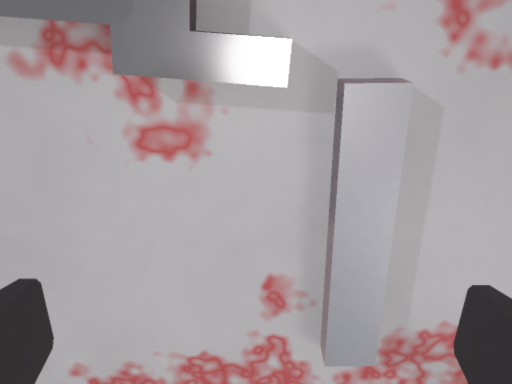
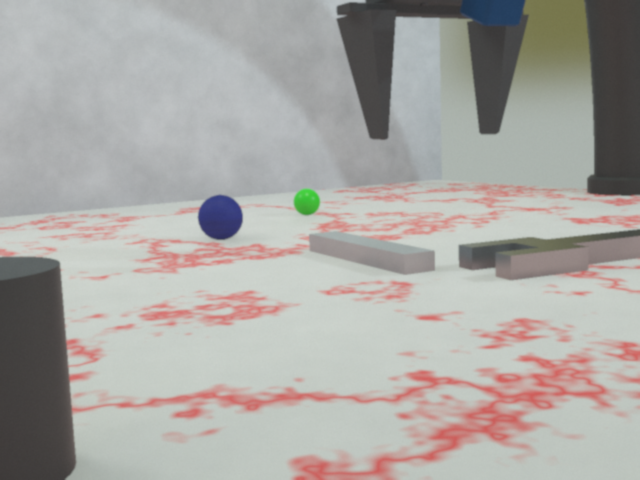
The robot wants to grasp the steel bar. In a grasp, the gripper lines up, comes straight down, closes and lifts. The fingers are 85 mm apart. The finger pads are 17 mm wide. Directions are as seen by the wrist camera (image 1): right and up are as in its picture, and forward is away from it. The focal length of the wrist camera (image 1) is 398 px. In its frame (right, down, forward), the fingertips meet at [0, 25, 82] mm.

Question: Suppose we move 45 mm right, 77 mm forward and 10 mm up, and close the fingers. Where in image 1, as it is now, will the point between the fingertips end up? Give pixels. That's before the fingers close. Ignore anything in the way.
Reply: [367, 230]

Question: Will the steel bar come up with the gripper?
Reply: Yes.
